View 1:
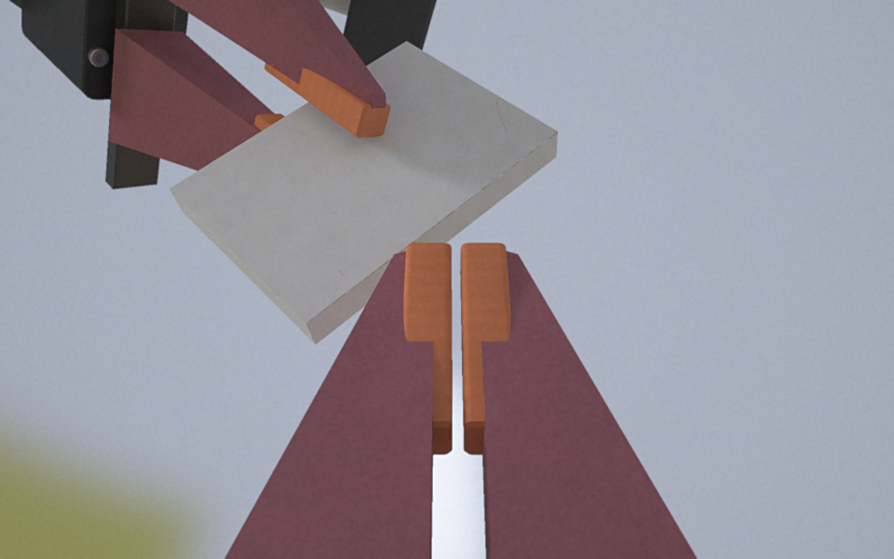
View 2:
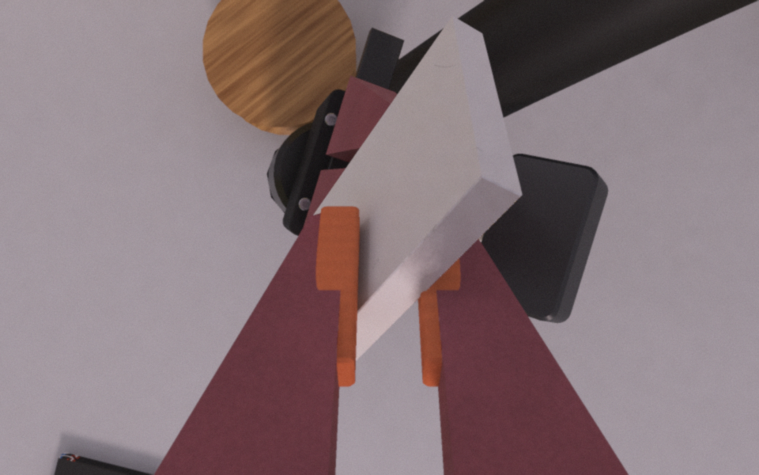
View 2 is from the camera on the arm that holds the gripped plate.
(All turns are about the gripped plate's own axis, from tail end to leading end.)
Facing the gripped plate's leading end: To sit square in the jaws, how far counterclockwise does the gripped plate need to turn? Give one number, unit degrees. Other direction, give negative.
-30
